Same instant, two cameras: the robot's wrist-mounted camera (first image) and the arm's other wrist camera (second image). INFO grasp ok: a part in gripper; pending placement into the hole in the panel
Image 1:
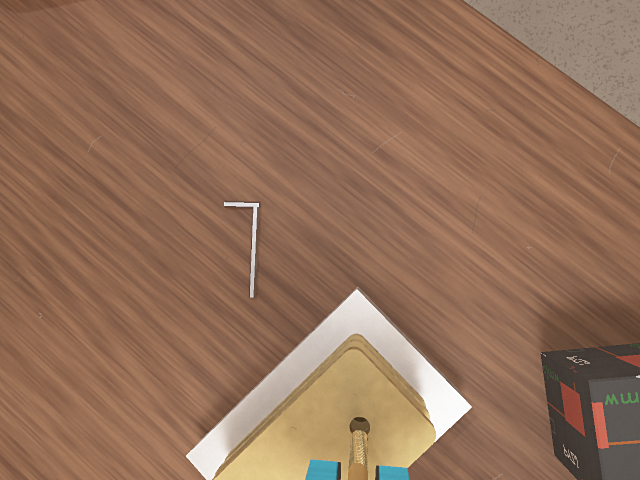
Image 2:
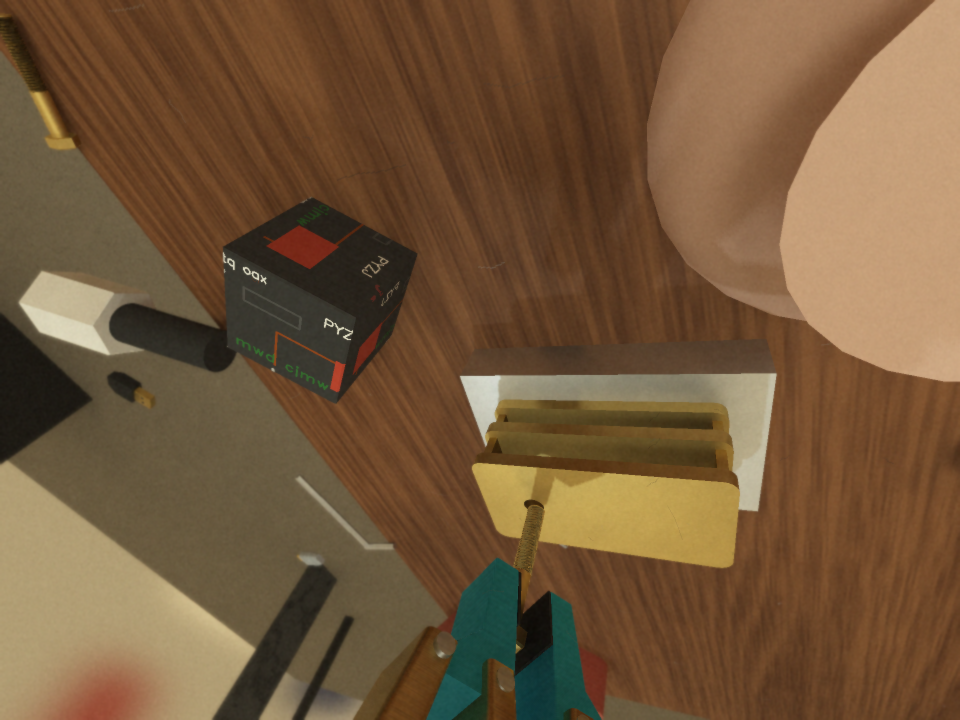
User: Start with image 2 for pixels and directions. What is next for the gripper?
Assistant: Tilt the part's rear end 2.2° farther from the camera, pivoting on its tip. Shift the part 1.2 mm left and 2.4 mm farther from the camera. Then slide it straight in.
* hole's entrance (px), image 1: (359, 427)
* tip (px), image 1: (359, 437)
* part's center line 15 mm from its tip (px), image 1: (358, 458)
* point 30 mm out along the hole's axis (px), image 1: (357, 466)
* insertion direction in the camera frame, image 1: [0.11, 0.03, 0.99]
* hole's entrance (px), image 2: (533, 506)
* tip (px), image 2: (536, 509)
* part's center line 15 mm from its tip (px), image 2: (527, 549)
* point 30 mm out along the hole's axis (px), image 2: (512, 589)
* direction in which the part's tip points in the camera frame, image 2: [0.30, -0.58, 0.76]
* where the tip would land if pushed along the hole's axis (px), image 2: (538, 503)
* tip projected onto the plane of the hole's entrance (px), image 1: (359, 435)

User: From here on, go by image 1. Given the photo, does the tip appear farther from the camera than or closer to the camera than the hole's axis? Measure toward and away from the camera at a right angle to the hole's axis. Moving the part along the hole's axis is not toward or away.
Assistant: farther
